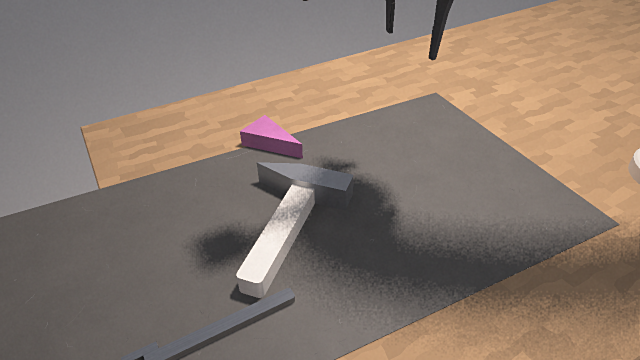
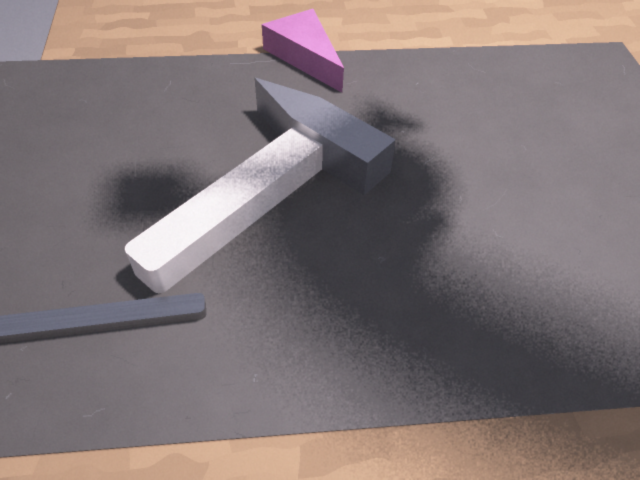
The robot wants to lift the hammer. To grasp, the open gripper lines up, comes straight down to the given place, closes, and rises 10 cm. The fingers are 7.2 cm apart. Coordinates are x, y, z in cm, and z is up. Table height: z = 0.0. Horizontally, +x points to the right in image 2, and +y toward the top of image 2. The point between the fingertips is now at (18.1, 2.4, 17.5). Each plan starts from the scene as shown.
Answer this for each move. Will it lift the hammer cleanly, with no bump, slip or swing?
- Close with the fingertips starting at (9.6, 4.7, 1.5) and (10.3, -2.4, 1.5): No
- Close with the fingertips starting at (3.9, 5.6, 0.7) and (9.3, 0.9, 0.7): No
